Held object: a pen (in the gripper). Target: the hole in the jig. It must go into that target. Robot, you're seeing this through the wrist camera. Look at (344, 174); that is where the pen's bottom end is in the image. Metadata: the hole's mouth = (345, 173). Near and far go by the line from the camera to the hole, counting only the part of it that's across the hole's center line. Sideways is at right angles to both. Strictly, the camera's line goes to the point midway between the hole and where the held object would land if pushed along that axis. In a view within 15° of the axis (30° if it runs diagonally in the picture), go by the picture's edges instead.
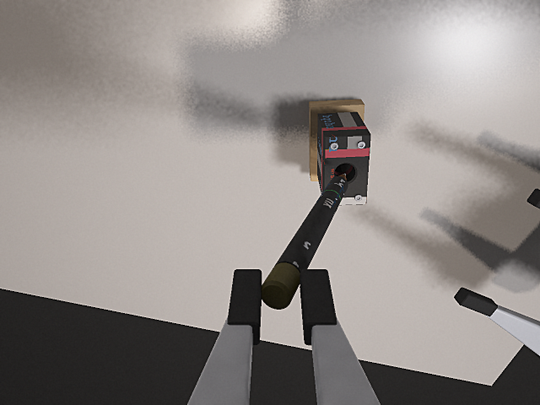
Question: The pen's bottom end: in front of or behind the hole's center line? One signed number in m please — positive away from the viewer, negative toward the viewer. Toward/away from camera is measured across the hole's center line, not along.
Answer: -0.006
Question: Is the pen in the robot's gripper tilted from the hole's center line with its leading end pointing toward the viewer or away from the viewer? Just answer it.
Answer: away
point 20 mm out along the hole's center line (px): (350, 188)
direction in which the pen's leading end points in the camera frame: [0.32, -0.34, 0.89]
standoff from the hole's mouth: 0.013 m
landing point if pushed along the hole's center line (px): (341, 165)
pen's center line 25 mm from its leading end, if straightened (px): (351, 194)
